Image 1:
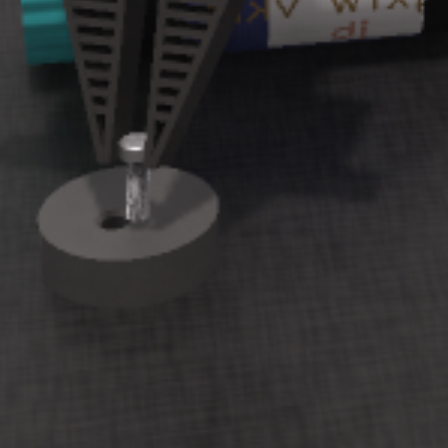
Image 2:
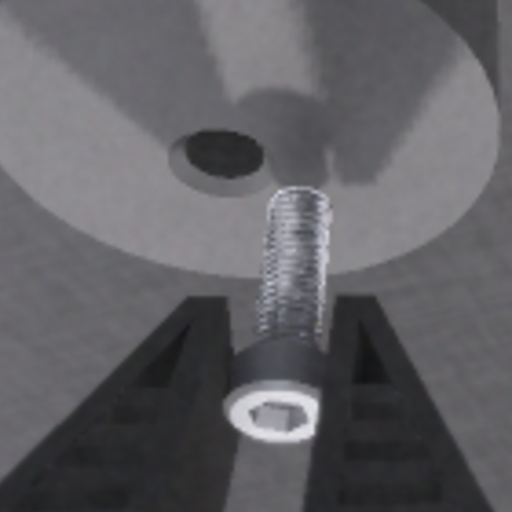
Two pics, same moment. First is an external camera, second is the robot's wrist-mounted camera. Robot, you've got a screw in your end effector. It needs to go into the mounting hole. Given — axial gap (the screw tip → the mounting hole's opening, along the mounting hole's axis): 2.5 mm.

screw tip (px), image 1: [137, 217]
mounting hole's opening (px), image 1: [114, 219]
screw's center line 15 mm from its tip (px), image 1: [136, 158]
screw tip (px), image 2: [300, 204]
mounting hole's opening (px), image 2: [222, 164]
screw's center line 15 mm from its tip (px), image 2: [285, 359]
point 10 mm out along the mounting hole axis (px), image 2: [205, 266]
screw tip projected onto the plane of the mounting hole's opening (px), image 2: [303, 179]
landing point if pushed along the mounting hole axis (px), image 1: [138, 226]

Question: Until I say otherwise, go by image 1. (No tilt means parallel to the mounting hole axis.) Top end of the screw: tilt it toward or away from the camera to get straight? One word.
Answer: toward

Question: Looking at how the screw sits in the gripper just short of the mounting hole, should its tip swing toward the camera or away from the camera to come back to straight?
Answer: Its tip should swing 3° away from the camera.

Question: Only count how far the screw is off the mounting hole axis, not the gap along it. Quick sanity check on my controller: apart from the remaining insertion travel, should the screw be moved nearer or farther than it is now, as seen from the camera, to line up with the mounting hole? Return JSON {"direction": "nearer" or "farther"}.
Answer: {"direction": "farther"}

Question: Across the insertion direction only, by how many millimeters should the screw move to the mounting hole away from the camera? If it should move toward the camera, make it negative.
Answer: +4.0 mm

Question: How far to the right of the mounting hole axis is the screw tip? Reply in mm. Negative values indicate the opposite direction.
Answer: 5.2

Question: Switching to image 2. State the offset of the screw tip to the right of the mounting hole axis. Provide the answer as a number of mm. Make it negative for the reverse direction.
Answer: 6.6

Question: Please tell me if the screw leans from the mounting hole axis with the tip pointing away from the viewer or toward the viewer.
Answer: away

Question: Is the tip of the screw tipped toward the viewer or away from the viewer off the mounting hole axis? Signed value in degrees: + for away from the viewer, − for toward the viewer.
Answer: 4
